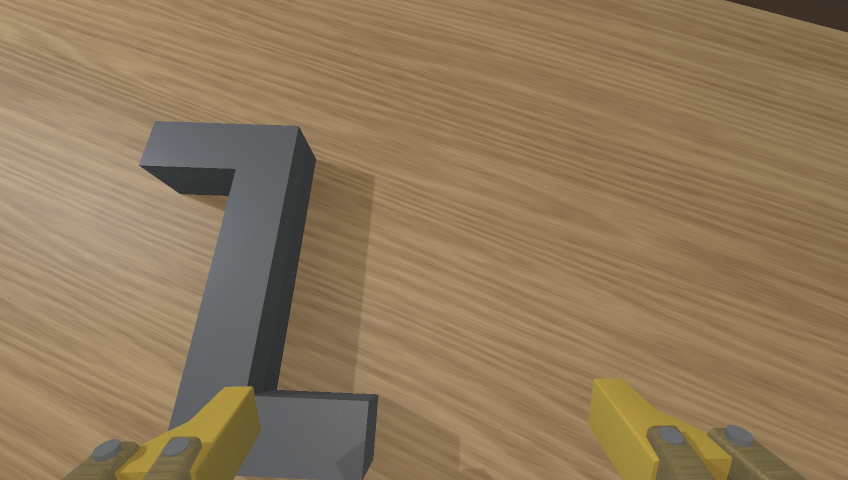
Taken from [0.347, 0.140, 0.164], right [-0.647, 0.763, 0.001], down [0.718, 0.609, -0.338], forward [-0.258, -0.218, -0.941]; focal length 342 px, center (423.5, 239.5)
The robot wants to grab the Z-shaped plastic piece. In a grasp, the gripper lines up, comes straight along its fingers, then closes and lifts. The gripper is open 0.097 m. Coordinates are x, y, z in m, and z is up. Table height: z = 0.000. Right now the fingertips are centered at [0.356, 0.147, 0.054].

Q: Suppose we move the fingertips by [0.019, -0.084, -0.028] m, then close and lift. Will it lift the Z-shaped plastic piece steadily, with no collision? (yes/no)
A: yes

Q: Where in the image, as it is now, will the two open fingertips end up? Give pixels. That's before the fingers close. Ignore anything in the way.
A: [115, 292] and [355, 287]

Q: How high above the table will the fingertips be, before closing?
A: 0.026 m
